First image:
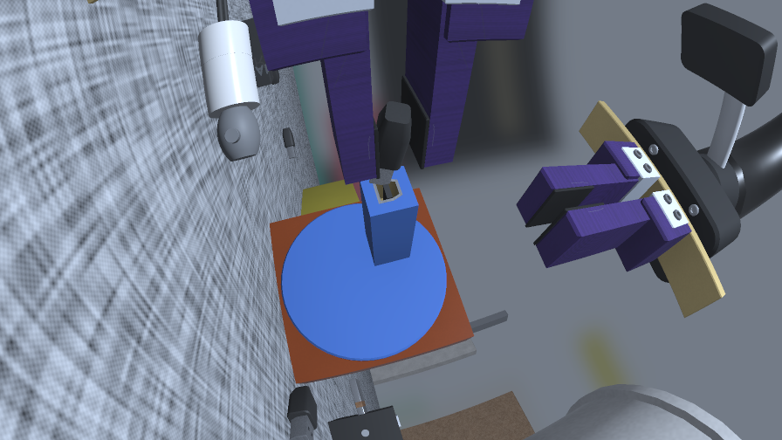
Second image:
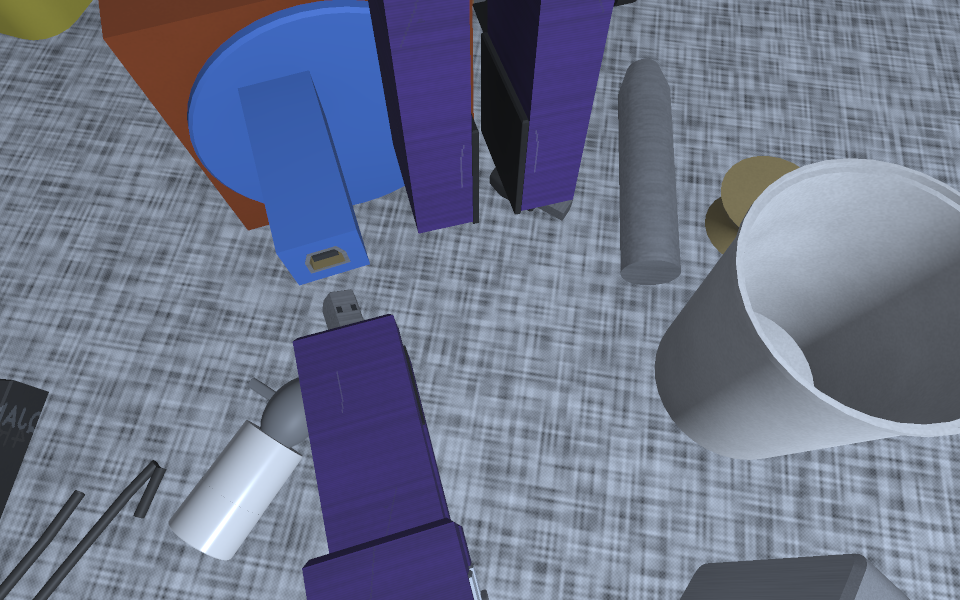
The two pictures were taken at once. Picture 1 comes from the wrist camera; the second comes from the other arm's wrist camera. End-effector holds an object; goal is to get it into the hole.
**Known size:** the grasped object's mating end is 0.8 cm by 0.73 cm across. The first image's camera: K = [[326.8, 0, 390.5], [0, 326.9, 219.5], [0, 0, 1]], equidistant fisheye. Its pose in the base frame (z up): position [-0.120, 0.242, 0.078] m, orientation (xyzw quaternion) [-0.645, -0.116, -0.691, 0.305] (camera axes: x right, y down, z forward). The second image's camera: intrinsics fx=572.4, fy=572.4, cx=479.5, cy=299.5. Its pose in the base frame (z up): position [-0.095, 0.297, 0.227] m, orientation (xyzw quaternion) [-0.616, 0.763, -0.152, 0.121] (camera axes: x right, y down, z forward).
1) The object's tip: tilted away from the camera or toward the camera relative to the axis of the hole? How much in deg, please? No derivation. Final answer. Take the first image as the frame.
away, 1 degree
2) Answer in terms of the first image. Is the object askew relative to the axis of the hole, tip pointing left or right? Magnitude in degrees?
left, 10 degrees
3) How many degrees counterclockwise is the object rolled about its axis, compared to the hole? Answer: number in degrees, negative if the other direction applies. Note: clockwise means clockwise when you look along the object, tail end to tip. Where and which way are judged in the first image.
-21
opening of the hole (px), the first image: (387, 189)
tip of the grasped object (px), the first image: (380, 175)
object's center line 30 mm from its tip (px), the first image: (396, 117)
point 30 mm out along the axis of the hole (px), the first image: (388, 136)
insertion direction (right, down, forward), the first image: [-0.01, 0.47, 0.88]
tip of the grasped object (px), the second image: (339, 299)
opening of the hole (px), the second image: (326, 259)
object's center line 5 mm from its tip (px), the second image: (344, 314)
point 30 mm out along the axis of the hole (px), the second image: (355, 368)
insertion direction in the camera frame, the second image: [-0.33, -0.87, 0.36]
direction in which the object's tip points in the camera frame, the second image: [-0.38, -0.78, 0.49]
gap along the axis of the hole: 10 mm
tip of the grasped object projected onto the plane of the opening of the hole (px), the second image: (329, 263)
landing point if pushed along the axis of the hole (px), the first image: (380, 191)
